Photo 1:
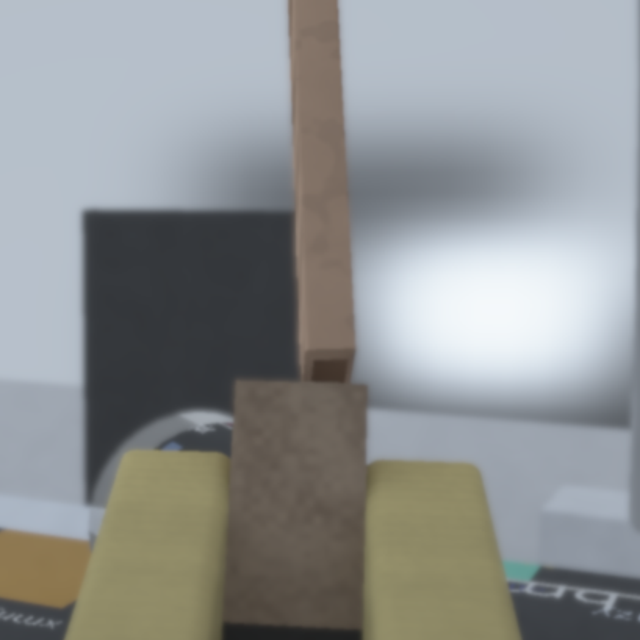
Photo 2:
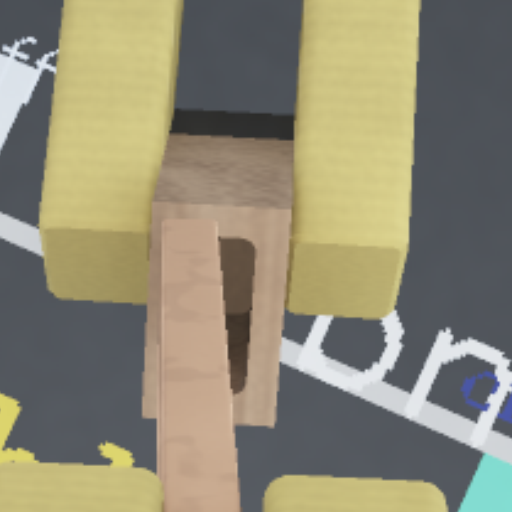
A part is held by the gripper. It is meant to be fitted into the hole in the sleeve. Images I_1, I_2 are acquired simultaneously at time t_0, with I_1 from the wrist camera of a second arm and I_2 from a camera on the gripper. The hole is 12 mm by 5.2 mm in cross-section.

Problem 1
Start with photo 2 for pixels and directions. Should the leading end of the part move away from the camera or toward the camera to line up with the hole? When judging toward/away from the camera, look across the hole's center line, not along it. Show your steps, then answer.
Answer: Photo 2: tip at (186, 288), hole at (214, 316)
Photo 1: tip at (327, 382), hole at (300, 419)
Let g be the gap along the axis, d the offset away from photo 2's camera, and s the offset to the right in photo 2
s ≈ -2.3 mm
In photo 2 it looks -1.7 mm out along the axis: 0.34 g + 0.94 d + 0.02 s = -1.7
In photo 1 it looks 2.9 mm out along the axis: 0.94 g - 0.33 d - 0.03 s = 2.9
Solving: g = 2.1 mm, d = -2.5 mm
So: Away
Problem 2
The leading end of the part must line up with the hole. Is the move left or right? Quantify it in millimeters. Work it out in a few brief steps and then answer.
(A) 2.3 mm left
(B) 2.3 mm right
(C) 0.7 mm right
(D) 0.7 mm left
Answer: Tip at (186, 288), hole at (214, 316)
Gap along the axis ≈ 2.1 mm
Pushed straight in, it lands at (188, 278)
Its miss has a component of 31.7 px left
Scale that way ≈ 13.91 px/mm
Offset = 31.7 / 13.91 = 2.3 mm
So: B
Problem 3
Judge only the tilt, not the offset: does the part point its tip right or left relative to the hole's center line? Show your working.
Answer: Tip at (186, 288)
30 mm back along its center line: (193, 467)
If it were straight, that would be at (157, 460)
The difference has a component of 36.1 px right
At about 17.4 px/mm, that's 36.1 / 17.4 = 2.1 mm
Its back end leans asin(2.1 / 30) = 4° that way, so its tip points left
So: Left
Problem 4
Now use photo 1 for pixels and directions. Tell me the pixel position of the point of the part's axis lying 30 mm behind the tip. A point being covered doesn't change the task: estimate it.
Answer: (314, 59)
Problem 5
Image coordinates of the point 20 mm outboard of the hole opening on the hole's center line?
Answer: (308, 197)
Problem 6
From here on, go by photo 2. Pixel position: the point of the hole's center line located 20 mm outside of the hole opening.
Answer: (201, 424)
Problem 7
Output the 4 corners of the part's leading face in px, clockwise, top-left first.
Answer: (168, 222), (210, 223), (204, 352), (163, 351)
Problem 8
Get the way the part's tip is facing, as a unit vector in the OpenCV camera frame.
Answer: [0.06, -0.43, 0.90]
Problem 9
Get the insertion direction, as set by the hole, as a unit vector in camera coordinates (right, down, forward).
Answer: [0.13, -0.42, 0.90]
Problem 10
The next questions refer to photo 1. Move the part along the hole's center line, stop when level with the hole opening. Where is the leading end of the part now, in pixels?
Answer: (327, 408)
